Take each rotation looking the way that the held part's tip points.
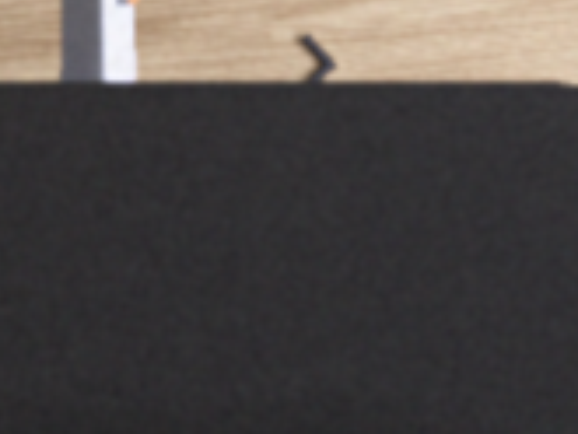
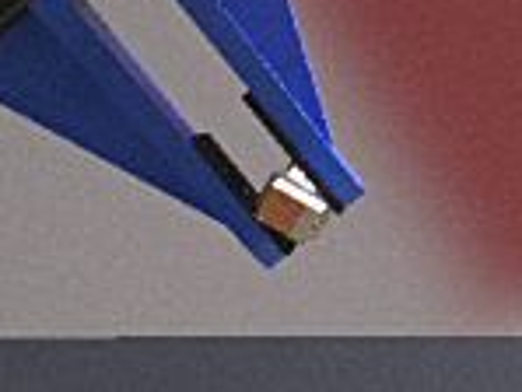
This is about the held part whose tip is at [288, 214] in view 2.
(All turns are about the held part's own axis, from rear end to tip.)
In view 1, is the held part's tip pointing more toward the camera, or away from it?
Away
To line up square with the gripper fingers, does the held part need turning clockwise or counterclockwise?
Counterclockwise
